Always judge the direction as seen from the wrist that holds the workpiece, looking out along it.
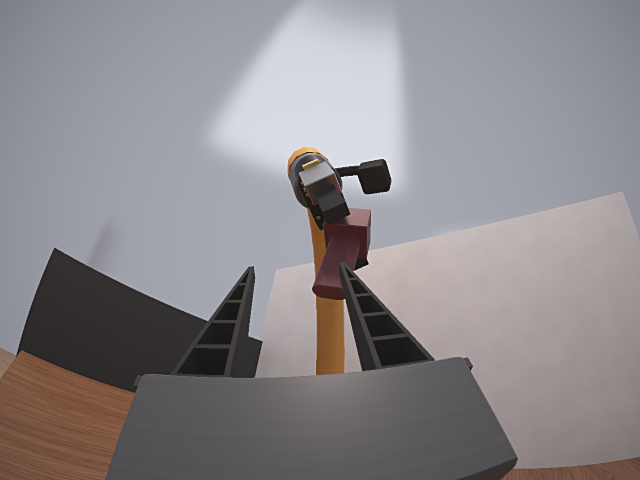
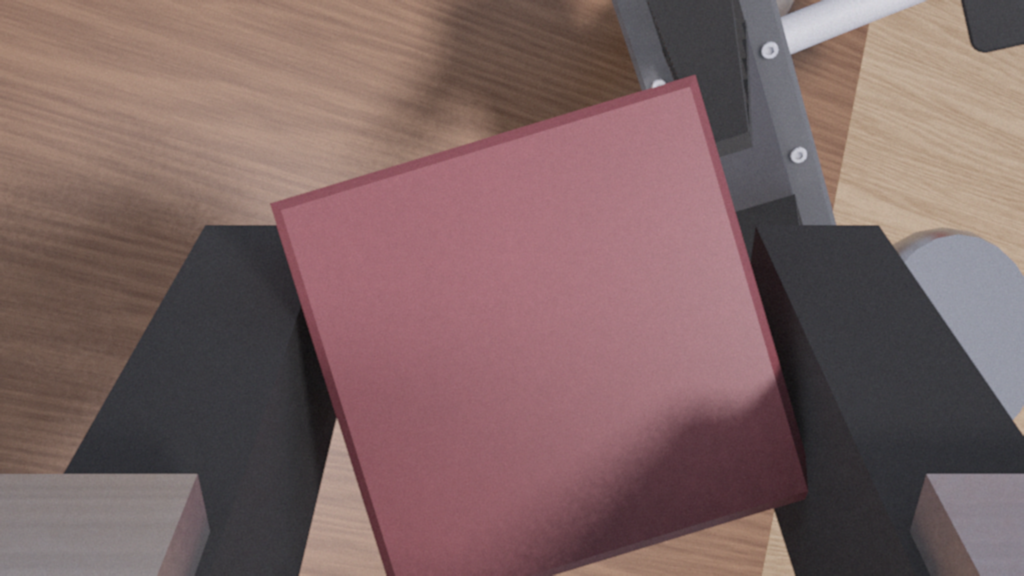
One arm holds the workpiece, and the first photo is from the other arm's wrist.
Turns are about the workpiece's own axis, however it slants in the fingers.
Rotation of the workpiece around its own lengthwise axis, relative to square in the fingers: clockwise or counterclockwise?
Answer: counterclockwise

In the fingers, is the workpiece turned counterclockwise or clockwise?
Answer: counterclockwise
